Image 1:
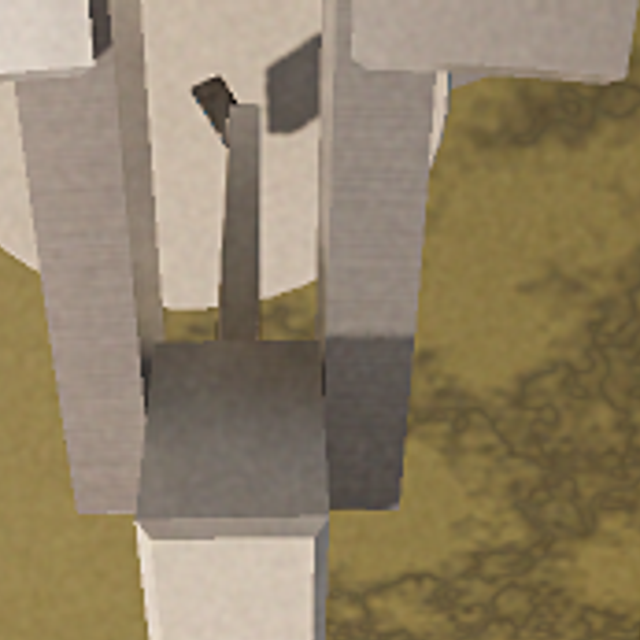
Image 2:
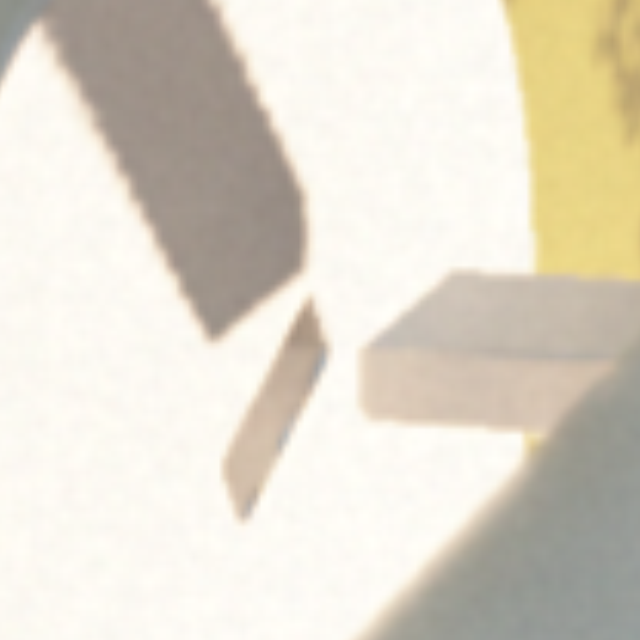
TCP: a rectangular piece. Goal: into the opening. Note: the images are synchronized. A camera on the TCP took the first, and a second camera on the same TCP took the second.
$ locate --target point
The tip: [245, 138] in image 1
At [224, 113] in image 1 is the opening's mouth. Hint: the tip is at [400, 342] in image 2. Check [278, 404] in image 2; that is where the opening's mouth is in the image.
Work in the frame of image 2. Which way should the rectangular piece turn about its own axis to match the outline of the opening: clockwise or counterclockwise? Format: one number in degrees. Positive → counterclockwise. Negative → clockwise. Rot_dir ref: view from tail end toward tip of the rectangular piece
27
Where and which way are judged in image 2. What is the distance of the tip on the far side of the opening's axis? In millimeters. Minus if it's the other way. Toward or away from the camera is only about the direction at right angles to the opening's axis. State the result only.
0.3
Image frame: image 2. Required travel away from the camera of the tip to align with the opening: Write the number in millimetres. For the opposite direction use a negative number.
-0.3
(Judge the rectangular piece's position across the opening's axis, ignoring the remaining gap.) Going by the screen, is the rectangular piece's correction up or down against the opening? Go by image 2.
The correction is down on the screen.
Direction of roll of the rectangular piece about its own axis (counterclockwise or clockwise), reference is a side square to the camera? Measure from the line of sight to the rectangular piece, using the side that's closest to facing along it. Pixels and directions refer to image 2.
counterclockwise
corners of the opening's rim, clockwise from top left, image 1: [190, 88], [220, 74], [258, 137], [229, 150]
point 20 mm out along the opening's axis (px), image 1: [218, 189]
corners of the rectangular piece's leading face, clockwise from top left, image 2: [357, 349], [439, 279], [440, 336], [358, 409]
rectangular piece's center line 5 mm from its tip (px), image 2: [524, 350]
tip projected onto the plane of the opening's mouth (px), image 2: [293, 335]
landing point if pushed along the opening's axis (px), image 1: [246, 123]
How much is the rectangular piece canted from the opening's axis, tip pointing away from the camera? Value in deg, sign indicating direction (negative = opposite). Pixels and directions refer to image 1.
0
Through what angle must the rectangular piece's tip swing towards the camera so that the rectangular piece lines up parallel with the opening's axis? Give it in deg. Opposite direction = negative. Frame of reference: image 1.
0
